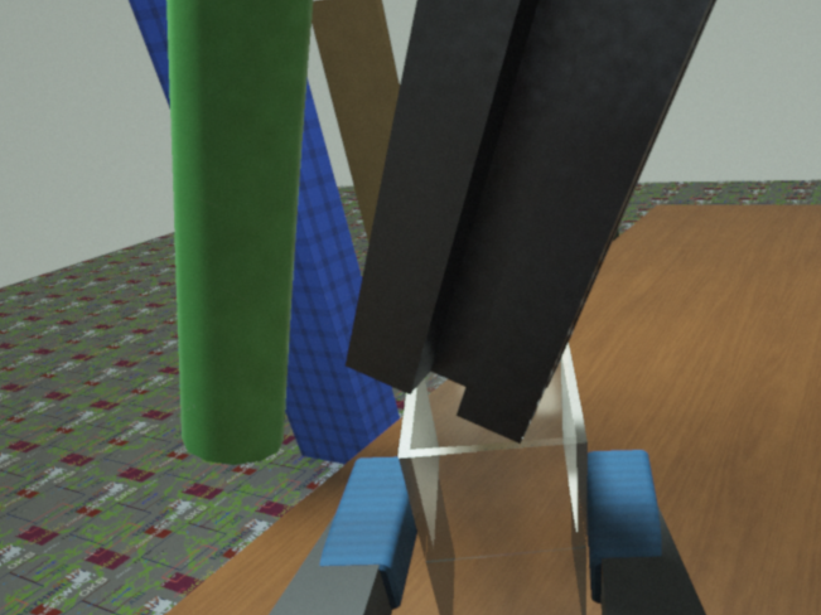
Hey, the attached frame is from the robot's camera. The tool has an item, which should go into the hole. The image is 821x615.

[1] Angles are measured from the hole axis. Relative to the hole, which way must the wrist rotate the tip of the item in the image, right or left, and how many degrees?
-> Right, 22.2 degrees
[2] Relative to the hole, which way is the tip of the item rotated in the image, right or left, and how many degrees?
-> Left, 22.2 degrees
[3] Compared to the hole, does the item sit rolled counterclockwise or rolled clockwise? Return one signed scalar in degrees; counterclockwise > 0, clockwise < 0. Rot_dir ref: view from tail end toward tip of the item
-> -19.2
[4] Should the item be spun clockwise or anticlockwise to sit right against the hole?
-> anticlockwise
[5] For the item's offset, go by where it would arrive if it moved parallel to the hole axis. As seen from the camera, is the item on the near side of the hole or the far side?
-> near
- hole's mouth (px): [492, 393]
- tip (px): [464, 364]
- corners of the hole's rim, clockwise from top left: [420, 356], [560, 346], [576, 436], [409, 450]
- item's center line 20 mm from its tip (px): [517, 201]
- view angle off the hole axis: 53.2 degrees
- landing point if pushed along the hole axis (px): [476, 441]
